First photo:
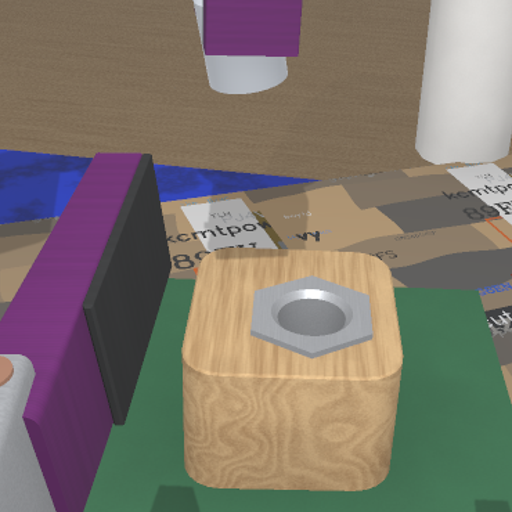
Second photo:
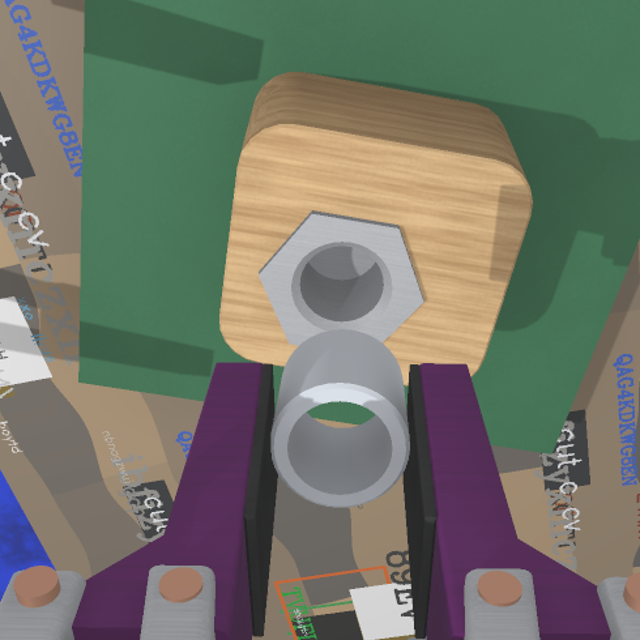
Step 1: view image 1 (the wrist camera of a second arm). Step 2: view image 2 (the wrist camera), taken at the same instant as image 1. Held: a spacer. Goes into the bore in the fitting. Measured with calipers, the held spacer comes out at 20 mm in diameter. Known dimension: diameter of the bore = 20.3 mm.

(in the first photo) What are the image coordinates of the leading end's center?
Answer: (248, 77)

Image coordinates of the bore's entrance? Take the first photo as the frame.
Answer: (312, 311)

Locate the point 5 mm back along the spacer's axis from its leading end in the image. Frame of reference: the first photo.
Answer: (245, 59)

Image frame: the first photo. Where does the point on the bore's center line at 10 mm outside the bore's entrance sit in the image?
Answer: (313, 283)

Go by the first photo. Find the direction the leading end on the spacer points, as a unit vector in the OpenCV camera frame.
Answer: [0.09, 0.84, 0.53]

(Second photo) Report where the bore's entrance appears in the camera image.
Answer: (341, 288)

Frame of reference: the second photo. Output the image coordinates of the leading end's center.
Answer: (342, 387)

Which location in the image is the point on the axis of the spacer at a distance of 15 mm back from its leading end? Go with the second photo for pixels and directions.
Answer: (340, 426)

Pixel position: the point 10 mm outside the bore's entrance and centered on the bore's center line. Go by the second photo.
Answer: (341, 308)

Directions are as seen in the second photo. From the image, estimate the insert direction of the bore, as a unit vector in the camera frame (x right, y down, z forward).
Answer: [0.03, -0.59, 0.80]

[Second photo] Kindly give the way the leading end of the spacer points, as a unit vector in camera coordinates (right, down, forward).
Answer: [0.04, -0.44, 0.90]

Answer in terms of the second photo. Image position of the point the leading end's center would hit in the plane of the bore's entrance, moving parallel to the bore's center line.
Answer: (343, 209)

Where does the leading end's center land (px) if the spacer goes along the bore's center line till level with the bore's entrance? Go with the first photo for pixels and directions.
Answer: (244, 315)

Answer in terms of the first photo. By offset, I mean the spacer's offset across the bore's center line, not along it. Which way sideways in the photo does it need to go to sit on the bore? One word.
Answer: right

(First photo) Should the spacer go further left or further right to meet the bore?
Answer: right

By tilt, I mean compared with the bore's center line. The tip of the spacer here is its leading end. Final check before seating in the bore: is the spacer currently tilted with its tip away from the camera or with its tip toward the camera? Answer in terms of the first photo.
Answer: It is tilted with its tip 2.6° away from the camera.

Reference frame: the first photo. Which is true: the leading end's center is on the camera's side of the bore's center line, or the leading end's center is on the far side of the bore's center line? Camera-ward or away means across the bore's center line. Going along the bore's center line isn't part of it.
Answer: camera's side

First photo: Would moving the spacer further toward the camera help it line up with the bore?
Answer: No

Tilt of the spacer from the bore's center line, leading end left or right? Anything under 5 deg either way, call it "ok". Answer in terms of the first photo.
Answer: right

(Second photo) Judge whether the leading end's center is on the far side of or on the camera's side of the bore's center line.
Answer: camera's side
